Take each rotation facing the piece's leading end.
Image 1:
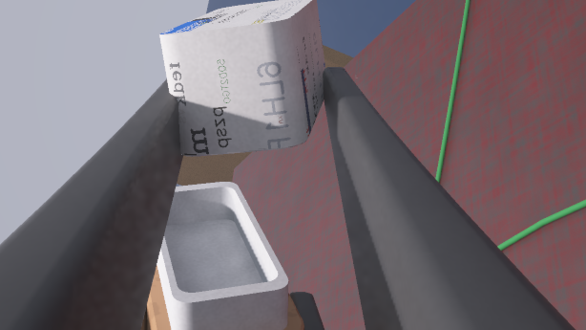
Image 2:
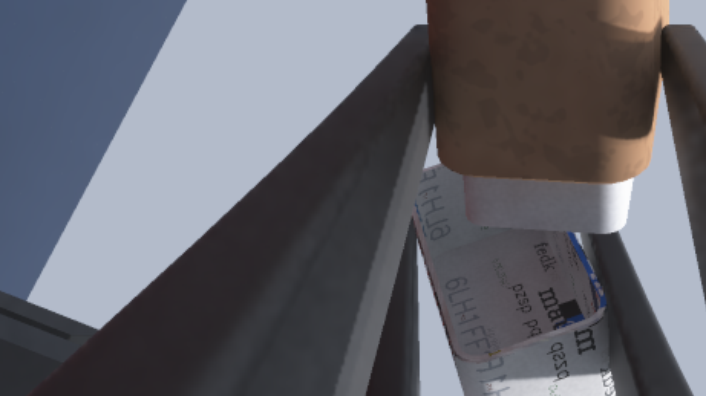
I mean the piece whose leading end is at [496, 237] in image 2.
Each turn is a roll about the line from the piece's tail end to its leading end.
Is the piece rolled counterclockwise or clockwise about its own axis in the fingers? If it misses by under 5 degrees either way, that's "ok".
Counterclockwise
